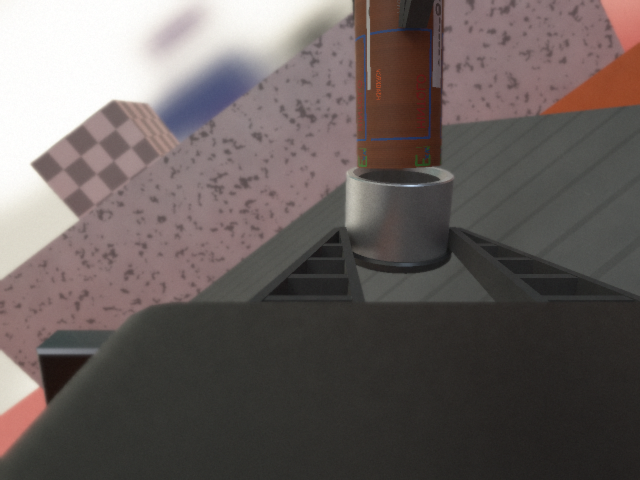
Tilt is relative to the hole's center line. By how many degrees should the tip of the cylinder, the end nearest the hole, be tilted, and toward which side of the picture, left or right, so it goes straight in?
3° to the left

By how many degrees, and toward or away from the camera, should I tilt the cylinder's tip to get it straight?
8 degrees, away from the camera.

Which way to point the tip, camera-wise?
Away from the camera.

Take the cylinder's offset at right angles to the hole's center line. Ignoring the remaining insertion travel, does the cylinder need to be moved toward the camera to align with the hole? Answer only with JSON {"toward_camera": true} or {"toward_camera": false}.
{"toward_camera": false}

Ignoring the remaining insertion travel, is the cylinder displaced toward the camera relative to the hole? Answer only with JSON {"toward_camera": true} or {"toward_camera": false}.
{"toward_camera": true}

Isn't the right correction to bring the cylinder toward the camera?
No
